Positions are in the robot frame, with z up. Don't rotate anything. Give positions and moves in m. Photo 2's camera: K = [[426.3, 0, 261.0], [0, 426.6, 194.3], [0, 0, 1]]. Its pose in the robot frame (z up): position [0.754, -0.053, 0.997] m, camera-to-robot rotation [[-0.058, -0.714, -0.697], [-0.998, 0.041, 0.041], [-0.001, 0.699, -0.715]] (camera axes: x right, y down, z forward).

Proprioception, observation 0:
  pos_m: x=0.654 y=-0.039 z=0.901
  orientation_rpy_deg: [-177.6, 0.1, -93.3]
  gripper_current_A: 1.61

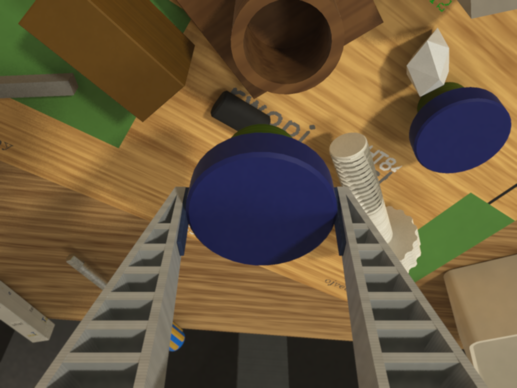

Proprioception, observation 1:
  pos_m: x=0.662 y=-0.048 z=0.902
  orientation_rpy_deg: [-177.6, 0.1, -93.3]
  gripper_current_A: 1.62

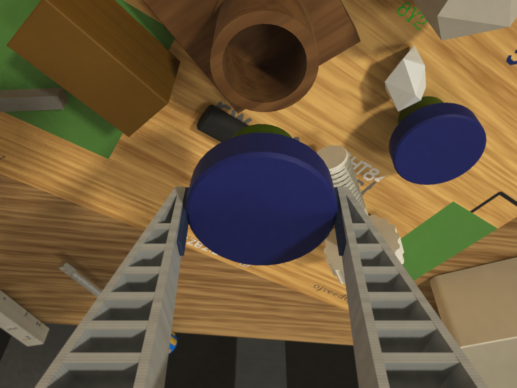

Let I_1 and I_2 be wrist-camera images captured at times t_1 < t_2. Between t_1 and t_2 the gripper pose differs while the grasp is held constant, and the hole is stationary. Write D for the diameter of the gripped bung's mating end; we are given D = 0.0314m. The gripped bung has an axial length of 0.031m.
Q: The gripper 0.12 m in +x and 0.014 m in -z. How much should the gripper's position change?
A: x=0.120 y=0.000 z=-0.014
